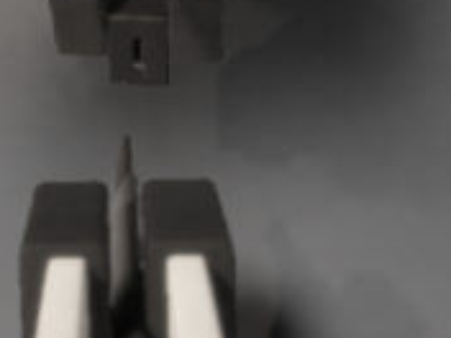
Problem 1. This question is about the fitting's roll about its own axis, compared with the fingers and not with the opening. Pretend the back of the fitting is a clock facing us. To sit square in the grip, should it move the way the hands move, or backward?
It should move backward, 14°.

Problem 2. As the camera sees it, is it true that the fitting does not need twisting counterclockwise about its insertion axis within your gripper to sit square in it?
No

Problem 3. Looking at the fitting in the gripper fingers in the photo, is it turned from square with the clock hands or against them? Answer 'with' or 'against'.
with

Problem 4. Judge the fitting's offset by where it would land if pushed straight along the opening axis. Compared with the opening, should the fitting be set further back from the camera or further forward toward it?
Further forward

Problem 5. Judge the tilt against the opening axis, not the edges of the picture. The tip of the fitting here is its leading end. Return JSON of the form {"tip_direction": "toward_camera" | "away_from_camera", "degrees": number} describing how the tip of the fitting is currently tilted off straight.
{"tip_direction": "away_from_camera", "degrees": 15}

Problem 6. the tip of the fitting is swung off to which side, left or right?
left

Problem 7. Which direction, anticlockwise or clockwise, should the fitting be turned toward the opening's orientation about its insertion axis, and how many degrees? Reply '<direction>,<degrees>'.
anticlockwise,14

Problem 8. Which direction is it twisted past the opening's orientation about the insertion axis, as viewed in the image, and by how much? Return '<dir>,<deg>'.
clockwise,14

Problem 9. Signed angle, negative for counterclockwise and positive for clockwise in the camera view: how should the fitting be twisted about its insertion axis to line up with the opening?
-14°
